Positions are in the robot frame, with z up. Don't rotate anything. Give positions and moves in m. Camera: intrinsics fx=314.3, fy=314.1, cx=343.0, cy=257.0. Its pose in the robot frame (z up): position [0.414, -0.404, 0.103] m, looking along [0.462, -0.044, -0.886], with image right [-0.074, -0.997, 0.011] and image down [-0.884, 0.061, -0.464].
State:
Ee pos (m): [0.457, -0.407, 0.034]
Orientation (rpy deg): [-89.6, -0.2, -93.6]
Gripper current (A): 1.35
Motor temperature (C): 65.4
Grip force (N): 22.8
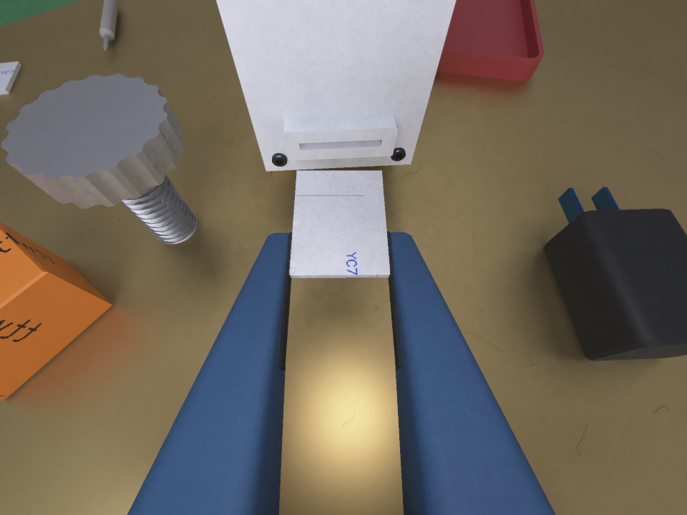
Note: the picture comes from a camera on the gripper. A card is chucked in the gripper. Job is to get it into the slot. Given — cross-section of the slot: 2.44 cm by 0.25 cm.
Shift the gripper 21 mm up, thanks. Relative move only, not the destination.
[0.000, 0.000, 0.021]

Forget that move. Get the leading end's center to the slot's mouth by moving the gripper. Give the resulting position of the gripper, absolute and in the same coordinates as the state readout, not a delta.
[0.467, -0.408, 0.035]

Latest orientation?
[-89.6, -0.2, -93.6]
